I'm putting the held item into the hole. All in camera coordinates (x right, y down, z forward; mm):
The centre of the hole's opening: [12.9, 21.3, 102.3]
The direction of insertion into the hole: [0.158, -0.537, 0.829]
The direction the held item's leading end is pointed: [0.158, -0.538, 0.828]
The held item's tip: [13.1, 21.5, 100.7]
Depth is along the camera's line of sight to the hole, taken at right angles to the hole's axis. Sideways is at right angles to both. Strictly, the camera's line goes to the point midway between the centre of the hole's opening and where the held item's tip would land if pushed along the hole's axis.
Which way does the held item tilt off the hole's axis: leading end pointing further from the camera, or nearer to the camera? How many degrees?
0°
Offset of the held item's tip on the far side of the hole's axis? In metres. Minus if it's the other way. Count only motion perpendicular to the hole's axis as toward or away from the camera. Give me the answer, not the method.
-0.0007
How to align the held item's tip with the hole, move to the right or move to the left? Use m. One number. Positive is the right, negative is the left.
-0.0004
